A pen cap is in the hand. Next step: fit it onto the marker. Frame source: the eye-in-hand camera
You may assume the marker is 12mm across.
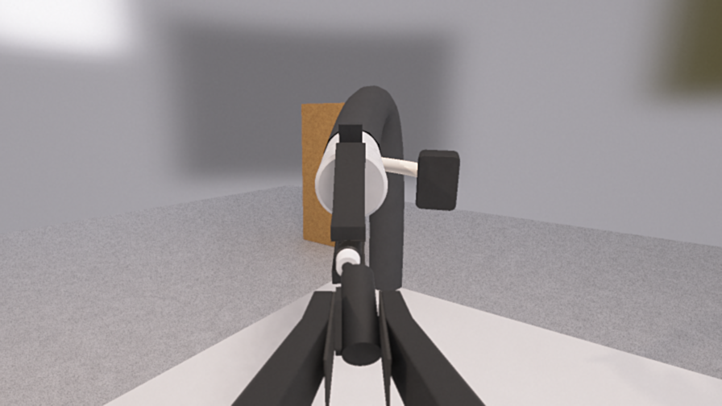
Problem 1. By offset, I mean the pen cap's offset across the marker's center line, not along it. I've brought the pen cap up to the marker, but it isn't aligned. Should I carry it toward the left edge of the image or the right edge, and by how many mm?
The left edge, 4.6 mm

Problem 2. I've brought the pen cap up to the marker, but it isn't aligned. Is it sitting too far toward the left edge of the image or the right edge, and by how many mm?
The right edge, 4.6 mm

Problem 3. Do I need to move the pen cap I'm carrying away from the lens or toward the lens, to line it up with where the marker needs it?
I need to move it away from the lens.

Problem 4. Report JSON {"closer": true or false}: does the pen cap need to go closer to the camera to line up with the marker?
{"closer": false}

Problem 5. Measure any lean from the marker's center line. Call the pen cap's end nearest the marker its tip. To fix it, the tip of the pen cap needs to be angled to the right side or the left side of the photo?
It needs to be angled to the right side.

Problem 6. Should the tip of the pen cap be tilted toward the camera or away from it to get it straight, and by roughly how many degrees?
Away from the camera, 20.9°

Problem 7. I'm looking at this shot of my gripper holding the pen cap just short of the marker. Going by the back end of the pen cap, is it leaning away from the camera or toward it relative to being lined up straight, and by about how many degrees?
Away from the camera, 20.9°

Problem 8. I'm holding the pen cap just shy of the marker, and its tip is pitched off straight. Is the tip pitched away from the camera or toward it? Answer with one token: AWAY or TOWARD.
TOWARD
